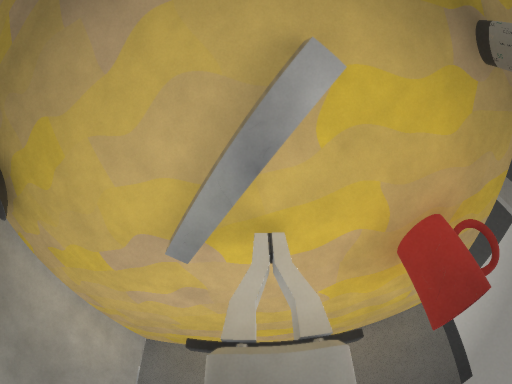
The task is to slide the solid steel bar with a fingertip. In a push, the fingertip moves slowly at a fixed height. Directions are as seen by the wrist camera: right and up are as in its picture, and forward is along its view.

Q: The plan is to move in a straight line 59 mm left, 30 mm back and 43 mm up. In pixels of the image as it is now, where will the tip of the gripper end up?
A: (176, 180)

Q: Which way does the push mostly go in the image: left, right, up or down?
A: left

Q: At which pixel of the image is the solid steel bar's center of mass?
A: (228, 178)

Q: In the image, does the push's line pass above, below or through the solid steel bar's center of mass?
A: Below it

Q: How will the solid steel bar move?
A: It slides, and turns clockwise by about 30° (seen from above).
